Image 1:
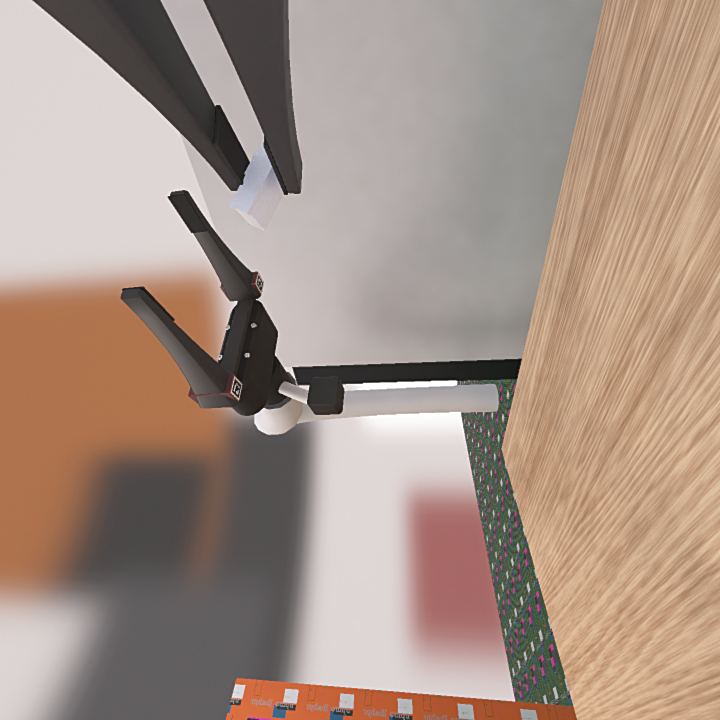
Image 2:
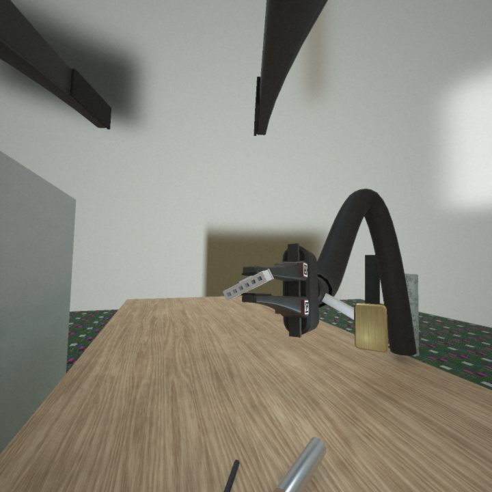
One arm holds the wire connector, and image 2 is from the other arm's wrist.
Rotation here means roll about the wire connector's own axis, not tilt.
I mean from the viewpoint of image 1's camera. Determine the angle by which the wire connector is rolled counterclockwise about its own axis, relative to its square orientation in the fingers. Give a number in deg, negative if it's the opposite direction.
-24
